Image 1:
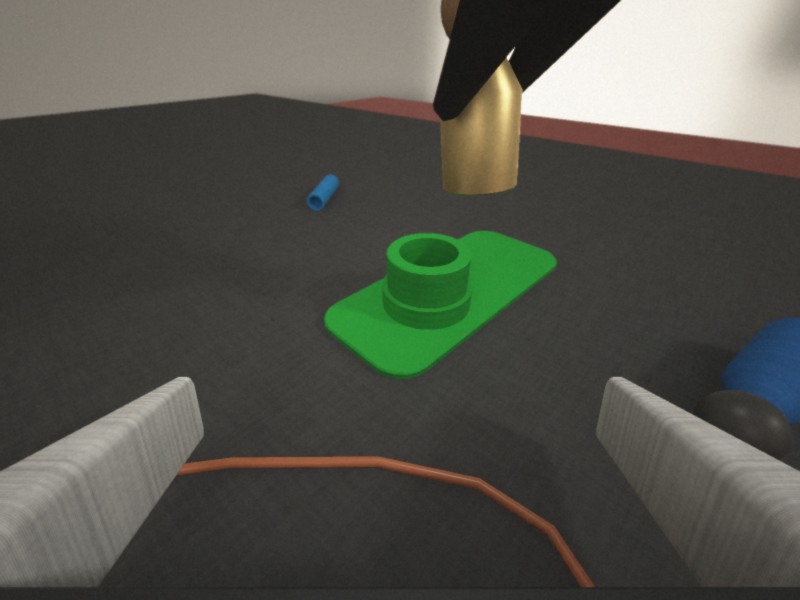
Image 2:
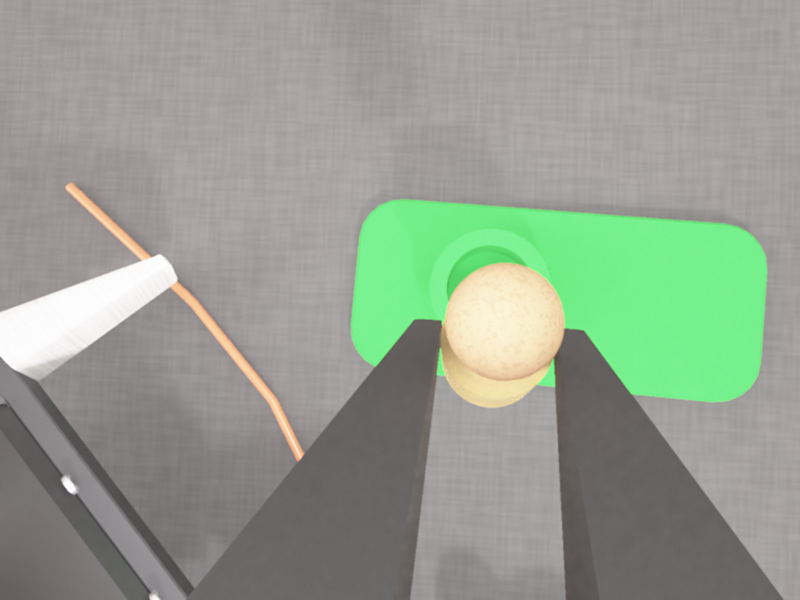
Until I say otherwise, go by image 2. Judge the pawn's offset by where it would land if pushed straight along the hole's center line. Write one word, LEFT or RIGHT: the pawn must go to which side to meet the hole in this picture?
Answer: RIGHT
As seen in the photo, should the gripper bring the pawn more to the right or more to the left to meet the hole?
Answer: It should bring it more to the right.
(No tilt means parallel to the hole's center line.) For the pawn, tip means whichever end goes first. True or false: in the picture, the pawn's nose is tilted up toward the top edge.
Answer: False
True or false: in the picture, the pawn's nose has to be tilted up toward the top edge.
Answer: True
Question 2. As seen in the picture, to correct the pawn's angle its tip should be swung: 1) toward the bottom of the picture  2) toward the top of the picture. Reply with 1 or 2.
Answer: 2
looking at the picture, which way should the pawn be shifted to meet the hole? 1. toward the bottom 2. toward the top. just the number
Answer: 2
